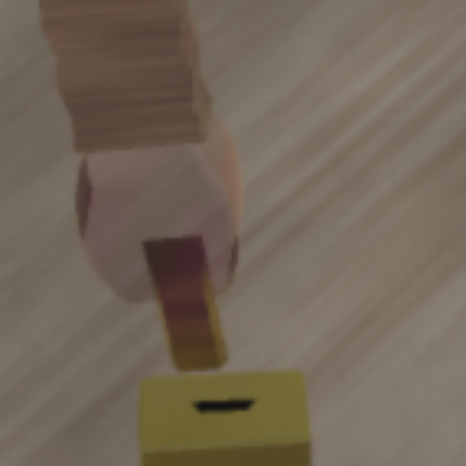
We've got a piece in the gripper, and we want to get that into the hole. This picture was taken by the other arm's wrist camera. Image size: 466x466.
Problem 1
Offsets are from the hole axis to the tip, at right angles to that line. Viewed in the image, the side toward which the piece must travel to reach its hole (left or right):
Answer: Right
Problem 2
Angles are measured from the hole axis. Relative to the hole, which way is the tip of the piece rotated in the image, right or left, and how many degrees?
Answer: Right, 8 degrees
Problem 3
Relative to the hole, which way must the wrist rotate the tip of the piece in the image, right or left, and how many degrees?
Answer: Left, 8 degrees
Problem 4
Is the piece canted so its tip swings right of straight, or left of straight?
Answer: Right
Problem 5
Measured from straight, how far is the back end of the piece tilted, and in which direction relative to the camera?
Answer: 5°, toward the camera
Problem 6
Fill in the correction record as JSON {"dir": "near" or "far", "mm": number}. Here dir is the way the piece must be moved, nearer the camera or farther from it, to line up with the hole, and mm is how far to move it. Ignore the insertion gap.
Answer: {"dir": "near", "mm": 1.2}
